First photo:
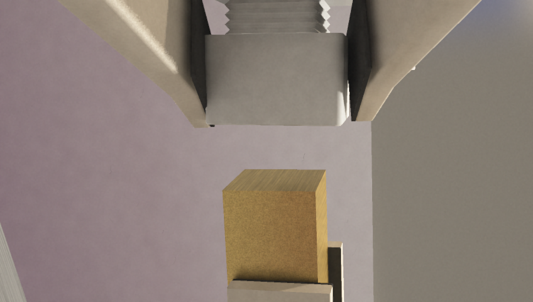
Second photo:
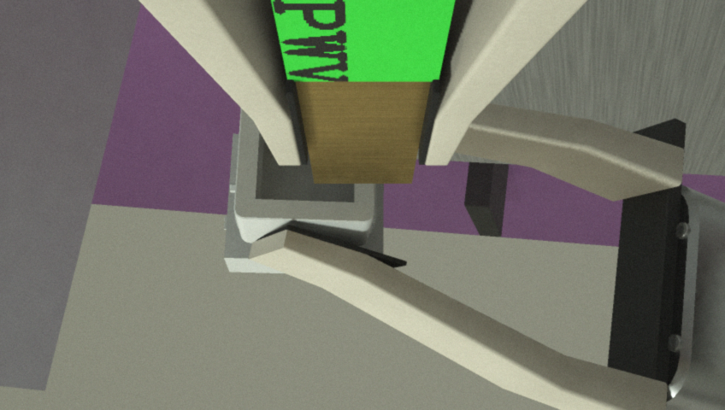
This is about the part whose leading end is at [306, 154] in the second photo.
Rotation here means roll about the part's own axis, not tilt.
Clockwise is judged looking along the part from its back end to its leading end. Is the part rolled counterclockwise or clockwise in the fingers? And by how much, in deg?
Clockwise, 10 degrees
